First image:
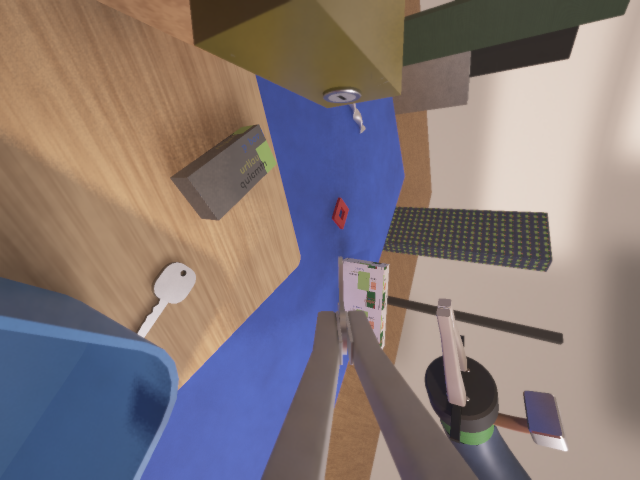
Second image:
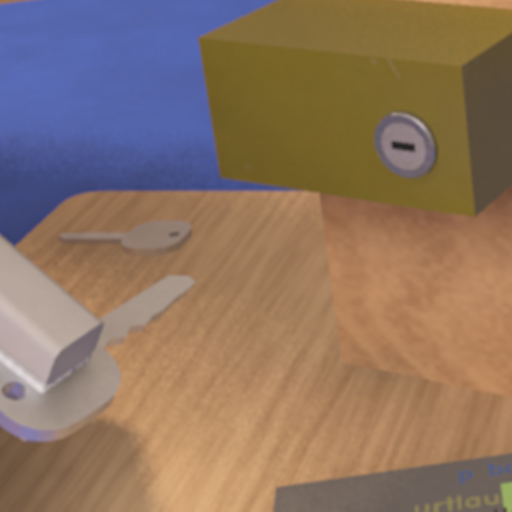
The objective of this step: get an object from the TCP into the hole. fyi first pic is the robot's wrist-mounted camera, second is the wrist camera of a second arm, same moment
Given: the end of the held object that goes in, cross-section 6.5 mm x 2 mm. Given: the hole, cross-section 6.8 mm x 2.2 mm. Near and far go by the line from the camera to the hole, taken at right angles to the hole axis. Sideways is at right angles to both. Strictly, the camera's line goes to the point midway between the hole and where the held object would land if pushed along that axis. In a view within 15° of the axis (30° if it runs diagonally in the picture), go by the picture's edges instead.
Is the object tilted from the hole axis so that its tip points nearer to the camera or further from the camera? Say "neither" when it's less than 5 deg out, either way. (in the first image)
neither

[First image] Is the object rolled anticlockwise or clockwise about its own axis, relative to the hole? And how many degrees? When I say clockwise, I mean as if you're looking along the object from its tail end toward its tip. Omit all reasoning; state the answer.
Clockwise, 31.1 deg

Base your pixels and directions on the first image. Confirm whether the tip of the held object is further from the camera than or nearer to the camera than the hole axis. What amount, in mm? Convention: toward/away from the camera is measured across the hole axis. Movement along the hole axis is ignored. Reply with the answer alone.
Nearer, 3.6 mm

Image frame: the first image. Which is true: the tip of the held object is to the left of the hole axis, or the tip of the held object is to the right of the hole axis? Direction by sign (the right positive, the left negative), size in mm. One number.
-1.0

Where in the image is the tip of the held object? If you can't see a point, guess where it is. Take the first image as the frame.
[340, 256]

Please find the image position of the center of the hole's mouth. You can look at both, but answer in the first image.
[342, 97]

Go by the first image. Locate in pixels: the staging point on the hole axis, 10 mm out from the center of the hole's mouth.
[342, 121]

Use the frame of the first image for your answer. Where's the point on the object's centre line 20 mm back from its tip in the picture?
[341, 294]

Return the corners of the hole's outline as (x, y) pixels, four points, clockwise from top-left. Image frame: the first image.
[336, 96], [340, 95], [347, 99], [343, 100]

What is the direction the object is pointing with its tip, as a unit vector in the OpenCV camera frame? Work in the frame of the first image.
[-0.04, -0.98, -0.17]

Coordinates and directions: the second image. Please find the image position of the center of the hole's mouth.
[403, 146]

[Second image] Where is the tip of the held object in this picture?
[190, 282]

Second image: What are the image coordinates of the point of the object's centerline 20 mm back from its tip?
[118, 328]

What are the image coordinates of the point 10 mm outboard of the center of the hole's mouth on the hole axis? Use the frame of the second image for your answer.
[381, 162]

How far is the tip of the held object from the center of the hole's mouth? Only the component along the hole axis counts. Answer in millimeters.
74.3 mm

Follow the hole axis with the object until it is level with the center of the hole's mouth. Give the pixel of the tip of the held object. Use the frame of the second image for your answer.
[390, 142]

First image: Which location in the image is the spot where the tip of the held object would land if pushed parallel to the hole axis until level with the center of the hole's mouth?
[339, 95]

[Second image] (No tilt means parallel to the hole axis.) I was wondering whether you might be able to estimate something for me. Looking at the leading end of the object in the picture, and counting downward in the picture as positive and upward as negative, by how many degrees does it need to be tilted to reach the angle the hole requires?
-1.8°

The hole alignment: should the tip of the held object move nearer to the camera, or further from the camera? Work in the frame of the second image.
Nearer

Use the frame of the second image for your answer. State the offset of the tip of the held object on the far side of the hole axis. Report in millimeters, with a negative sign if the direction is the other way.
2.5
